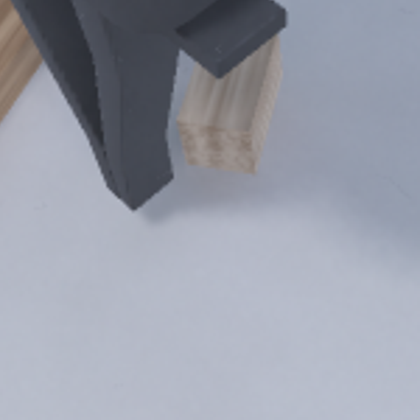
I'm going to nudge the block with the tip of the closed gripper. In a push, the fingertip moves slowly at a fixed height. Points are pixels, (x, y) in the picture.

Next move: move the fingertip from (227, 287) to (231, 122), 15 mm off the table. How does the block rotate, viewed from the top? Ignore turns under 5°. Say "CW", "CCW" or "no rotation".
no rotation
